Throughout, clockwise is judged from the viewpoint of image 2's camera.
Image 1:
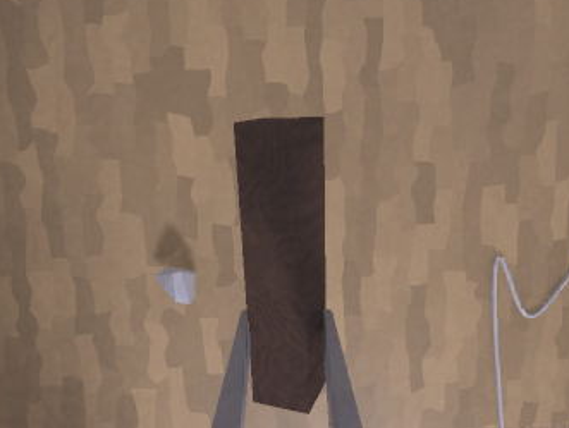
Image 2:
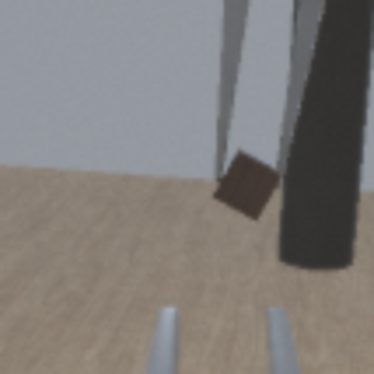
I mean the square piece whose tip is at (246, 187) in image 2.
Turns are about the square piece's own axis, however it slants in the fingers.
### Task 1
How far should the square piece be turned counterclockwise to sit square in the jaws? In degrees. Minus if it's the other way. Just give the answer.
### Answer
+21.3
